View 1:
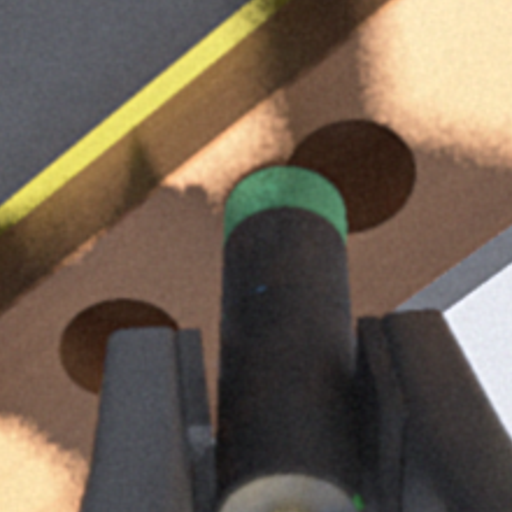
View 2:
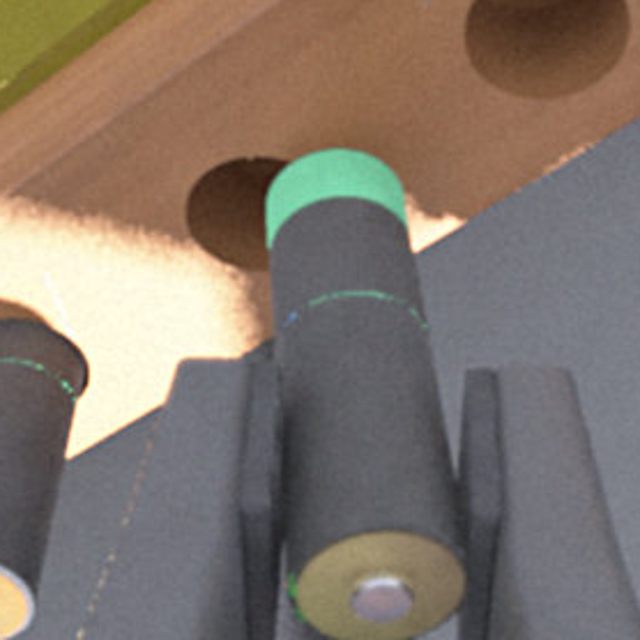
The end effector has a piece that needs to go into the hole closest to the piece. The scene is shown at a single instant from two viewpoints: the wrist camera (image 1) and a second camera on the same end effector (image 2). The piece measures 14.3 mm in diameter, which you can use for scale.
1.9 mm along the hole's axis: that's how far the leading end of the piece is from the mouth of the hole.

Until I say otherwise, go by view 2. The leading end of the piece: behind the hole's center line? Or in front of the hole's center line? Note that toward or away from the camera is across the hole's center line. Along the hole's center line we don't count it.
in front
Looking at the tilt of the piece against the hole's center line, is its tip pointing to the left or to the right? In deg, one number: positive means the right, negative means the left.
-5
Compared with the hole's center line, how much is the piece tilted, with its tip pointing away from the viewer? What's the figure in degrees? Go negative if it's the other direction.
3
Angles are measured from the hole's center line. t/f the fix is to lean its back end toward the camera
false
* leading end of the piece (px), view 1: (284, 214)
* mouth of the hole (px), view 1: (350, 177)
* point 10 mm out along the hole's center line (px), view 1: (361, 223)
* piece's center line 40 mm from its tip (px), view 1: (287, 449)
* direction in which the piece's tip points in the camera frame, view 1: [0.01, -0.57, 0.82]
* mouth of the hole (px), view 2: (259, 215)
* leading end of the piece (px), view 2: (335, 202)
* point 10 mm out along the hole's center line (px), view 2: (254, 278)
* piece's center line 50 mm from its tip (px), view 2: (380, 589)
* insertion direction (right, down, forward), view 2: [0.03, -0.61, 0.79]
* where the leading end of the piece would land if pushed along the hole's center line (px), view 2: (335, 191)
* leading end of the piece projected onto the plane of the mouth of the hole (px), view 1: (282, 206)
